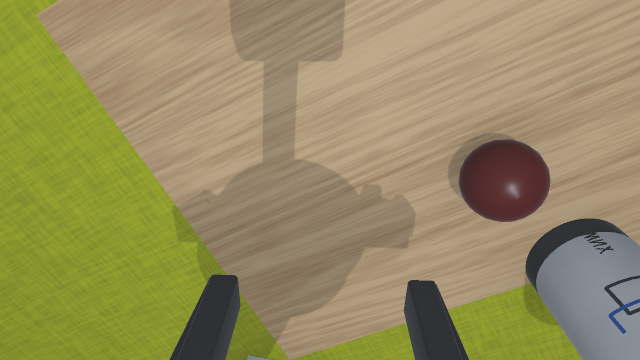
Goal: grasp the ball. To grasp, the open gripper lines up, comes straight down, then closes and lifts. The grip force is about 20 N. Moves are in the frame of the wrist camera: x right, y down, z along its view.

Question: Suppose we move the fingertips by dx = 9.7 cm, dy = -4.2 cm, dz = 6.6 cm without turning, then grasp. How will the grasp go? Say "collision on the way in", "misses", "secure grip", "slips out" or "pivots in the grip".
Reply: secure grip
